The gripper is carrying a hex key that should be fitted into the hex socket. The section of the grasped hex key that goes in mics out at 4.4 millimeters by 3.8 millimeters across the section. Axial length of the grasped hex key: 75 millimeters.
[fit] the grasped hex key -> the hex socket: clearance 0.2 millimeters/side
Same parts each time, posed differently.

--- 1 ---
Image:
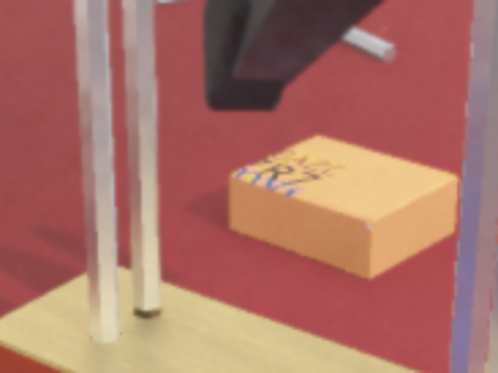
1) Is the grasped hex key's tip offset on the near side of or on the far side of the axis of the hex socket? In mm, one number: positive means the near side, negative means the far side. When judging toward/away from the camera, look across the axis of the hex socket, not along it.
-0.1

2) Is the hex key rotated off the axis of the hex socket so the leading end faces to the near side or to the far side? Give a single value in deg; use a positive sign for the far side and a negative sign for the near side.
0

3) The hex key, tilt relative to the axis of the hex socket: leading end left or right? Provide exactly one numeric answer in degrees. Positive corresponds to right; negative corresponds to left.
0

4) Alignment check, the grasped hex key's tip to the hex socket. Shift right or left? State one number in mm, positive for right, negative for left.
-0.1
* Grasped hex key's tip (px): (147, 305)
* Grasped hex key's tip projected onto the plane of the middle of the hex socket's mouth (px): (147, 311)

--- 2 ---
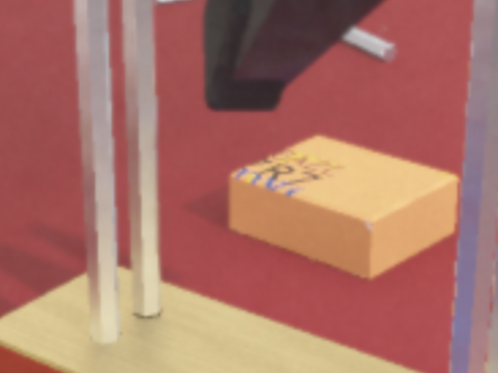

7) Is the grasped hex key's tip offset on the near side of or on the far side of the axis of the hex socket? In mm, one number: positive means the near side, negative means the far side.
0.0

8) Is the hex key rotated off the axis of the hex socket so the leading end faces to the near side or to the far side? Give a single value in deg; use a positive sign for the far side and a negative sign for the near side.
0

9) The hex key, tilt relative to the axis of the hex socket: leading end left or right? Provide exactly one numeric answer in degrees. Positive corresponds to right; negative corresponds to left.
0

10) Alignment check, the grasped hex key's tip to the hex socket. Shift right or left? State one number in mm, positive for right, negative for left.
0.0
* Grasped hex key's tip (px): (147, 310)
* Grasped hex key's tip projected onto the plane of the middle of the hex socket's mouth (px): (147, 311)

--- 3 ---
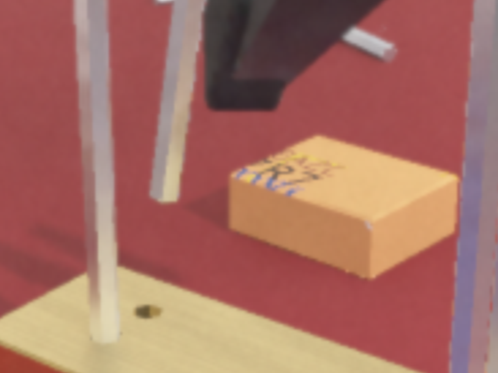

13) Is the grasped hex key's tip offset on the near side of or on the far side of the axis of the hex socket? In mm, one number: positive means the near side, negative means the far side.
2.2

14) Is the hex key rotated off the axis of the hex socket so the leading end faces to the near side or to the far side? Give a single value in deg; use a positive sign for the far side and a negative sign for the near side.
6

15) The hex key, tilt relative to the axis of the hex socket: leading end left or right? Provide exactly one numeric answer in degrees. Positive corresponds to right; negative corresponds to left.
-8

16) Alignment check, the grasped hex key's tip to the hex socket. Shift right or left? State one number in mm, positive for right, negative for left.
-2.9
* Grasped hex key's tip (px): (164, 196)
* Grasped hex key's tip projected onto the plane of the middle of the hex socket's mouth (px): (166, 318)

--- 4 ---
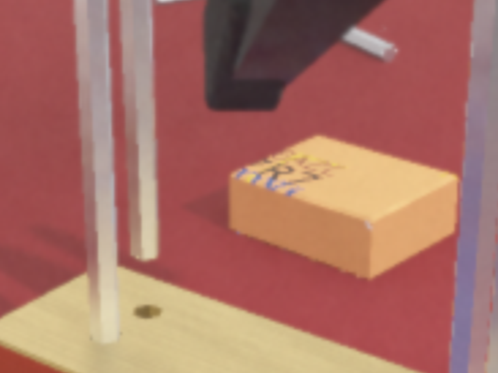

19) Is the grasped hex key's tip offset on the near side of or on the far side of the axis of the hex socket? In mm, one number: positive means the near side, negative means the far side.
0.0

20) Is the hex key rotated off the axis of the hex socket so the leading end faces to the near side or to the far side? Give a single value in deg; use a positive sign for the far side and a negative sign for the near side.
0

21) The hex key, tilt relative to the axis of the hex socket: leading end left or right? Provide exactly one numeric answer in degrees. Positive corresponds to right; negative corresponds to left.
0

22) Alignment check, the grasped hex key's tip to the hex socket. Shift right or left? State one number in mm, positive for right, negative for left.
0.0
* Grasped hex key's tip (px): (145, 254)
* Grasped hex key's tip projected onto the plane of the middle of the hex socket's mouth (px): (147, 311)

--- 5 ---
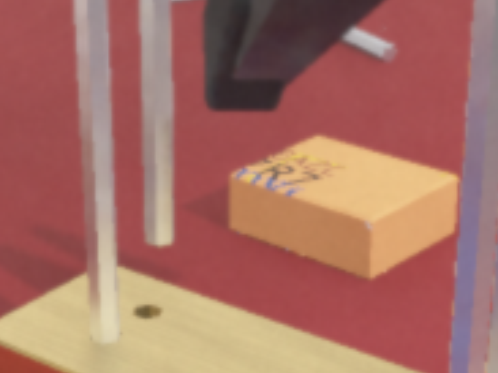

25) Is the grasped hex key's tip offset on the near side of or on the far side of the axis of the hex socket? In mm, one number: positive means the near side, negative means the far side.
1.9

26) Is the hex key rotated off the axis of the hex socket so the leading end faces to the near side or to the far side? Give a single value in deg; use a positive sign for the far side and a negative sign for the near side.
0

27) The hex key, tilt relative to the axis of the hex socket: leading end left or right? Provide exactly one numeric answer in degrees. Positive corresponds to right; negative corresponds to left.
0

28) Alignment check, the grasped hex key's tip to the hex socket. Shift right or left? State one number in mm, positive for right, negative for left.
-2.1
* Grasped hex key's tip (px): (159, 240)
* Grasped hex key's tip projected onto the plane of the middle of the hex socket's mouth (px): (161, 317)

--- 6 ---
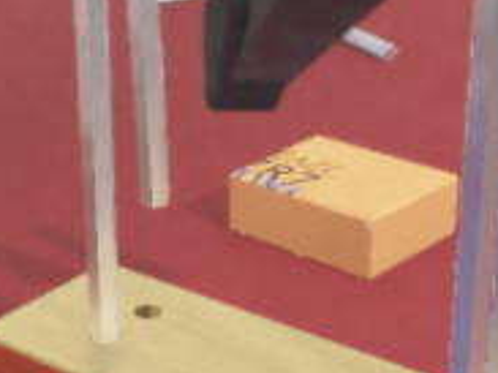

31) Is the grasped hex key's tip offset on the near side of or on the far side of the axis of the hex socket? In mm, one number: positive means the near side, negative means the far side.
1.0

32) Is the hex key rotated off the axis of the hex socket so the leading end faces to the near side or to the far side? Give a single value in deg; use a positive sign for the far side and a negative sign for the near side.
1

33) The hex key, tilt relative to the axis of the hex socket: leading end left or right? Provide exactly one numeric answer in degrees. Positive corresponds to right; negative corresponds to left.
2

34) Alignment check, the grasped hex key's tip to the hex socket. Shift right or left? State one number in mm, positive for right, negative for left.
-1.7
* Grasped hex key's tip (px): (155, 202)
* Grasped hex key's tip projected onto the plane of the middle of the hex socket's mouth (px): (158, 314)

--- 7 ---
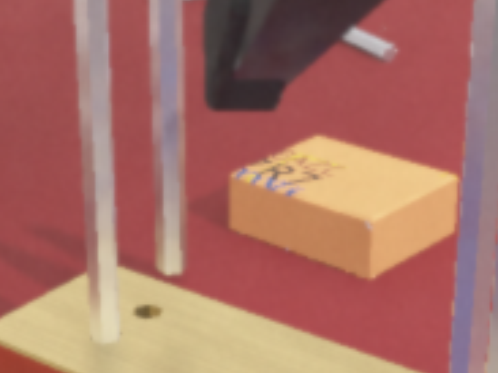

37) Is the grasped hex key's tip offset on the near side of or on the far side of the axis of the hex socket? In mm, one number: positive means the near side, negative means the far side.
1.5

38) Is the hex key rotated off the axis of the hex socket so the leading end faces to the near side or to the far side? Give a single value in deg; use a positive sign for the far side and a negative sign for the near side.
0

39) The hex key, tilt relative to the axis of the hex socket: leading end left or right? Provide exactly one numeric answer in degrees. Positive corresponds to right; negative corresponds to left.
0

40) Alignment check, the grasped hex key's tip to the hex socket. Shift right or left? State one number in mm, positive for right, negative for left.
-3.8
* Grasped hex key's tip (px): (171, 269)
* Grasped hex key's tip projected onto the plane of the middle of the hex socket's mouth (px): (172, 316)
